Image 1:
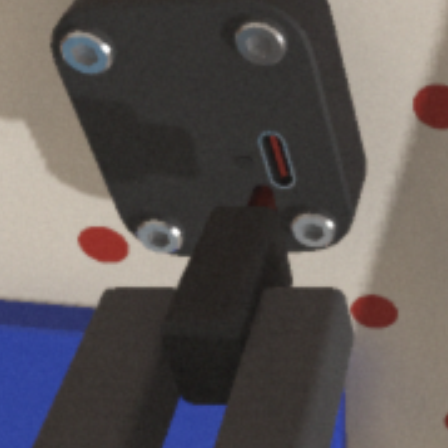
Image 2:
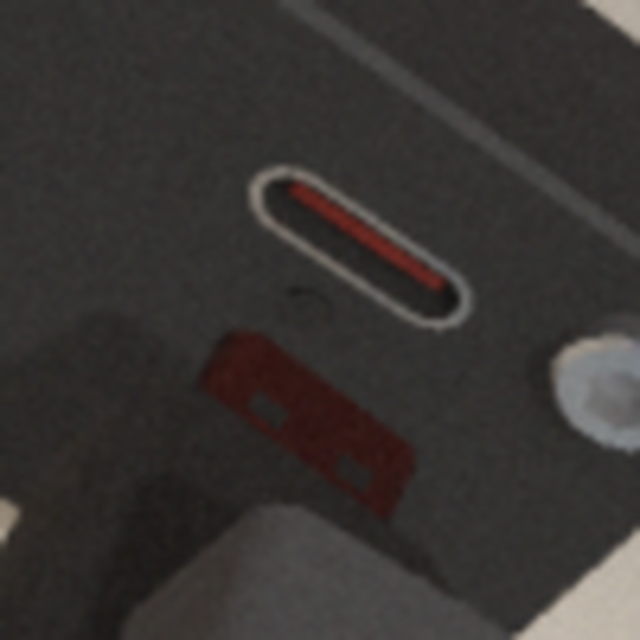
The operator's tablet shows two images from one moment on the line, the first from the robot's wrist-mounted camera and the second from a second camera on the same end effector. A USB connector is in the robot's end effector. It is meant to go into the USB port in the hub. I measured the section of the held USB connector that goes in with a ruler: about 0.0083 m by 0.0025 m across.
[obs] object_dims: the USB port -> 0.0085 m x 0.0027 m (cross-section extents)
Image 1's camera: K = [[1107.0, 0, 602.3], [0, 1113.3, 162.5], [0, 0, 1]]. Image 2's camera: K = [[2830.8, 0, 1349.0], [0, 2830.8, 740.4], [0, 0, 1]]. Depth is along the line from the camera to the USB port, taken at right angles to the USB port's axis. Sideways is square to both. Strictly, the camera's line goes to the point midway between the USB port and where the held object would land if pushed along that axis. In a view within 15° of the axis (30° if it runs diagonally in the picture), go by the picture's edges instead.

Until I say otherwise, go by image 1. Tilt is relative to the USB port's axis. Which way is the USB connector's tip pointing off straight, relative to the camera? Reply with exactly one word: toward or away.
away
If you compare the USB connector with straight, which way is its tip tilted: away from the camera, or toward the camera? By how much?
Away from the camera, 2 degrees
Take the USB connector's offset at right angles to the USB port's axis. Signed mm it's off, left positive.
-1.1 mm
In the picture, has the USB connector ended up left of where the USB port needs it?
No
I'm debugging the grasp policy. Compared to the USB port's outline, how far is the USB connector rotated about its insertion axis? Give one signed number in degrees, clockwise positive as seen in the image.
3°
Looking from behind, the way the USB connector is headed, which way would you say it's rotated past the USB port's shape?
Clockwise.
